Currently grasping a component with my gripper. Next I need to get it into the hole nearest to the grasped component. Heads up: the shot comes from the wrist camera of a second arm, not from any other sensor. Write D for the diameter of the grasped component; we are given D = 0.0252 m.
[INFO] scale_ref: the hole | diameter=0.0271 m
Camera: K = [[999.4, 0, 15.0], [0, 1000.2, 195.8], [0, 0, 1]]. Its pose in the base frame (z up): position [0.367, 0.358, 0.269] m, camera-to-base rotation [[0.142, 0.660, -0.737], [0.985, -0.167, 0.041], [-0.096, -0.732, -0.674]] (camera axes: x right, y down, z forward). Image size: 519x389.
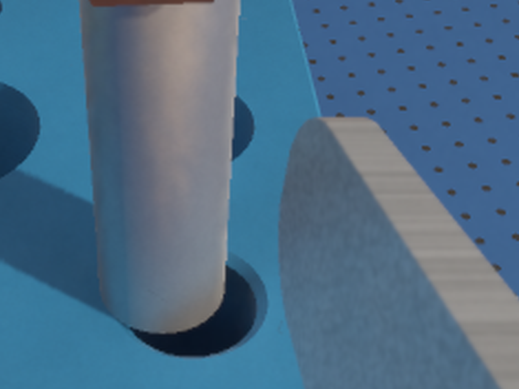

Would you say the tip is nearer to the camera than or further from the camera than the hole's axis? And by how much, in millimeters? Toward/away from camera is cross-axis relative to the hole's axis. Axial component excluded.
3 mm further

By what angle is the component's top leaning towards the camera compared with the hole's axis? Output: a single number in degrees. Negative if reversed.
0.2

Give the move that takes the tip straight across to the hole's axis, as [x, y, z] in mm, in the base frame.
[4.2, 4.5, 0.0]

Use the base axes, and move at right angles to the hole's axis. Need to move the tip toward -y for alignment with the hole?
No

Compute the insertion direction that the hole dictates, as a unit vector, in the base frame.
[0.00, 0.00, -1.00]

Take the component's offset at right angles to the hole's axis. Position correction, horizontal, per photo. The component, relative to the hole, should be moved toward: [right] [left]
Right

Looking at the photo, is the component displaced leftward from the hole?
Yes

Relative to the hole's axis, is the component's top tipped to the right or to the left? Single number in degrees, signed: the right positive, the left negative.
-0.5

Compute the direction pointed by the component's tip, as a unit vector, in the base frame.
[0.00, 0.01, -1.00]
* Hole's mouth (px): (188, 297)
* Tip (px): (161, 285)
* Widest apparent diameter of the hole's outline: 137 px
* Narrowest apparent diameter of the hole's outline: 101 px
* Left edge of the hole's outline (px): (121, 295)
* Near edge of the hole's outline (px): (188, 350)
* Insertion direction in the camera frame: [0.10, 0.73, 0.67]
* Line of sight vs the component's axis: 41.8°
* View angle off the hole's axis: 41.4°

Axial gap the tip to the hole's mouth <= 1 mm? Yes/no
Yes
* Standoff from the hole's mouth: 0 mm
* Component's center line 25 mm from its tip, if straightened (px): (161, 195)
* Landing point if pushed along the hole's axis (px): (161, 285)
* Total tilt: 0.5°
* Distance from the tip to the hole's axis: 6 mm
